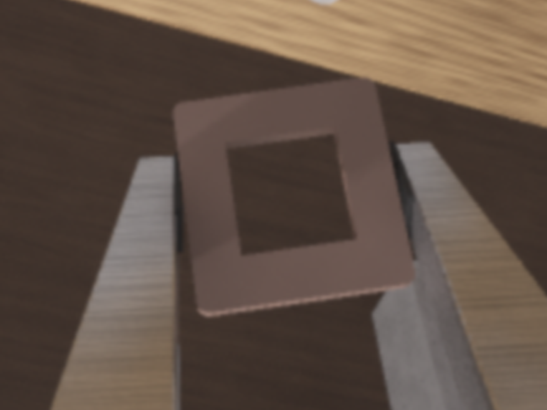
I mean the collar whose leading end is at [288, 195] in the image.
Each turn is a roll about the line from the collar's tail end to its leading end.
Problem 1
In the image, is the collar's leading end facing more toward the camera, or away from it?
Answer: away
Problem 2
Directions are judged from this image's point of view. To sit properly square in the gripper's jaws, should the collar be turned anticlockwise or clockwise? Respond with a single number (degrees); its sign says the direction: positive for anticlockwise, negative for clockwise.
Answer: -5
